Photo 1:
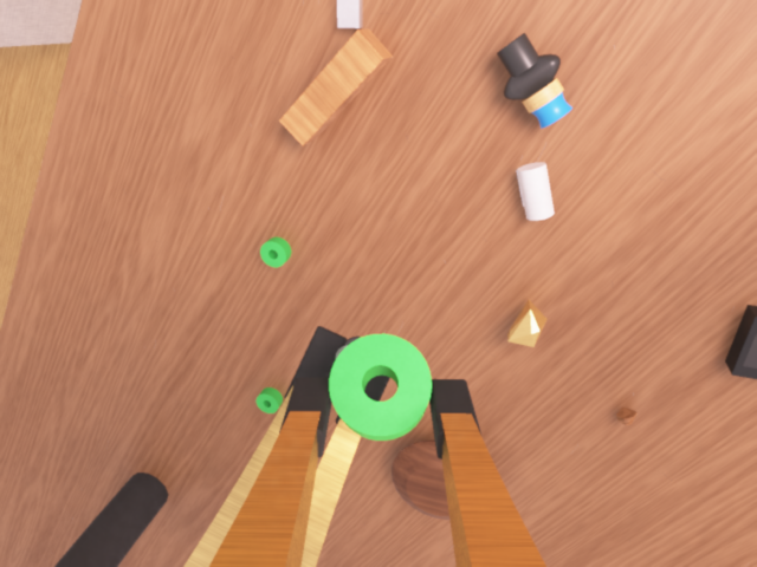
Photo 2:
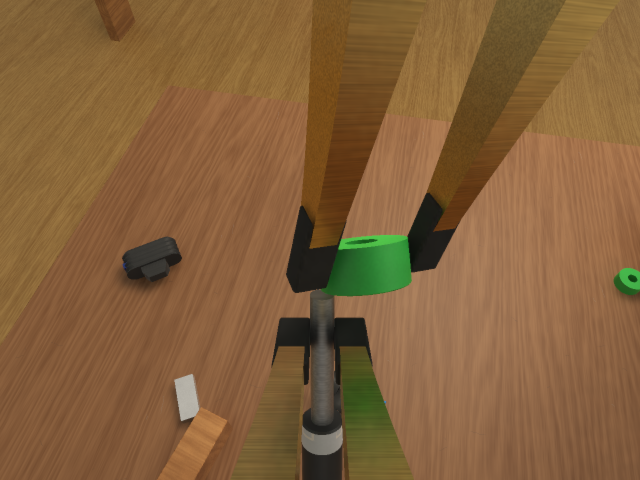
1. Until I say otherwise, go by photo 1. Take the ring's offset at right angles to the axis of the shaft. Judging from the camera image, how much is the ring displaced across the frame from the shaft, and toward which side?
9.5 mm toward the right
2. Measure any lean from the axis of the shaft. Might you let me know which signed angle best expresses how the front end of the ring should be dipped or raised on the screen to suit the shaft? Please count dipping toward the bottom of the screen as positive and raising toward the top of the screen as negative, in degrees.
-15°
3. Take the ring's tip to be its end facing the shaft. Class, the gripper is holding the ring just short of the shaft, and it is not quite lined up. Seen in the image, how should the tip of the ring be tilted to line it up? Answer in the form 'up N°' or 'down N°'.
up 15°
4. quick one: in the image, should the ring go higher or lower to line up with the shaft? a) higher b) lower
a
